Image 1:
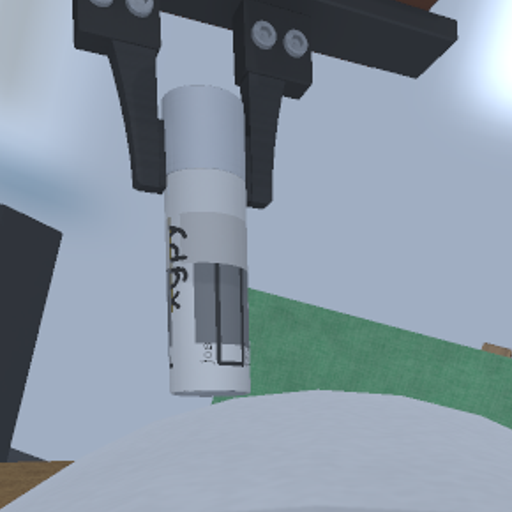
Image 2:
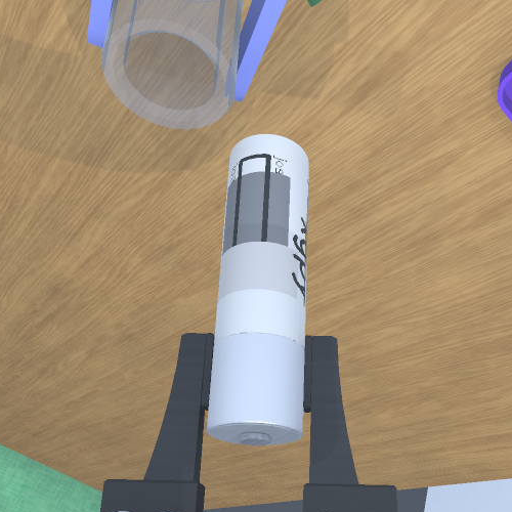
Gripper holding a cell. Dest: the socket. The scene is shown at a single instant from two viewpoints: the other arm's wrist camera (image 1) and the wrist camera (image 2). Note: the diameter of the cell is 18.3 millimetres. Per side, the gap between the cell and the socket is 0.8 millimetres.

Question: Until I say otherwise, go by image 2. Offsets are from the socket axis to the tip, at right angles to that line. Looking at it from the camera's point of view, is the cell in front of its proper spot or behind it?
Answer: behind
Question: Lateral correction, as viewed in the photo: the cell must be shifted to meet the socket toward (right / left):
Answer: Left
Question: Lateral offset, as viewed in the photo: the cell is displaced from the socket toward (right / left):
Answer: Right
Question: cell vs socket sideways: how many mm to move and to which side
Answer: 23.4 mm, left
